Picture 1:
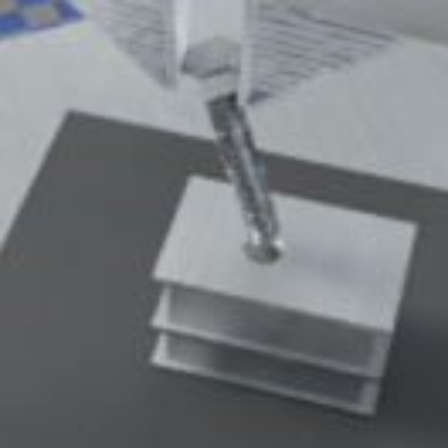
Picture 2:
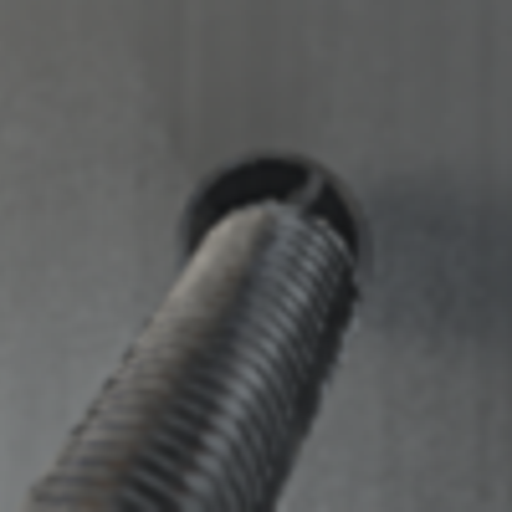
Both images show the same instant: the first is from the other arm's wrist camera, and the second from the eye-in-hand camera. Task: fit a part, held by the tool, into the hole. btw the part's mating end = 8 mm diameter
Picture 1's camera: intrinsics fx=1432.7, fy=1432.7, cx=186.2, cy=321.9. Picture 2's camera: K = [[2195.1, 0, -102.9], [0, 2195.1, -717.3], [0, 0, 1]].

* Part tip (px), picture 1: (264, 233)
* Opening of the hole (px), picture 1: (263, 249)
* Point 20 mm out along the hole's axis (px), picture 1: (270, 190)
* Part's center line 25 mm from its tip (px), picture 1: (240, 155)
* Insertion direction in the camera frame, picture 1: [-0.03, 0.63, 0.77]
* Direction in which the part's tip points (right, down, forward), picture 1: [0.25, 0.65, 0.72]
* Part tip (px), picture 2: (281, 285)
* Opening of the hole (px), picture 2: (274, 250)
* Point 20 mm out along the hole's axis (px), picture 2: (319, 416)
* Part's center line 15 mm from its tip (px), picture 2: (208, 412)
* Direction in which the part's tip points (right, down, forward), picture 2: [0.36, 0.08, 0.93]
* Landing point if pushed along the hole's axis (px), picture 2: (271, 247)
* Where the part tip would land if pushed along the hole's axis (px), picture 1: (263, 249)
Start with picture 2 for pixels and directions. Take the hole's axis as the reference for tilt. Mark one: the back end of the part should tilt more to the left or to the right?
right
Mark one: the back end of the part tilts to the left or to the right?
left
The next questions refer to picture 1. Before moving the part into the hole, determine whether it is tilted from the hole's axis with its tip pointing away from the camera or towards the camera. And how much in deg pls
1.1 degrees towards
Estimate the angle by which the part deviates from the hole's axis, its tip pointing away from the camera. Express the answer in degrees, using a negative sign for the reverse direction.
-1.1
